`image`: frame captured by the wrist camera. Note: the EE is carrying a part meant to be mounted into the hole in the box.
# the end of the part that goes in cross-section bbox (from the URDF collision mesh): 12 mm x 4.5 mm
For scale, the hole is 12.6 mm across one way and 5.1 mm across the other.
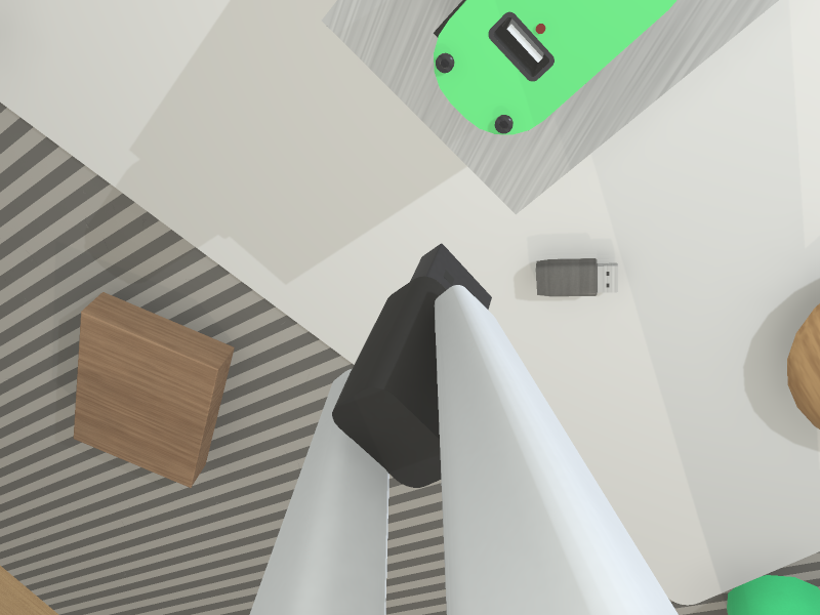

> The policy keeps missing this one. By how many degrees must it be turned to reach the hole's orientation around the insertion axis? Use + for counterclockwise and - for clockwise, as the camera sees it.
4°
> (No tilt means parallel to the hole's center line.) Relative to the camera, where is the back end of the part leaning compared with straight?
Away from the camera
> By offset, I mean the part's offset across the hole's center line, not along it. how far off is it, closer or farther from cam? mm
farther, 20.5 mm
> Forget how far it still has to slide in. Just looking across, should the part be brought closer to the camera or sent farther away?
closer
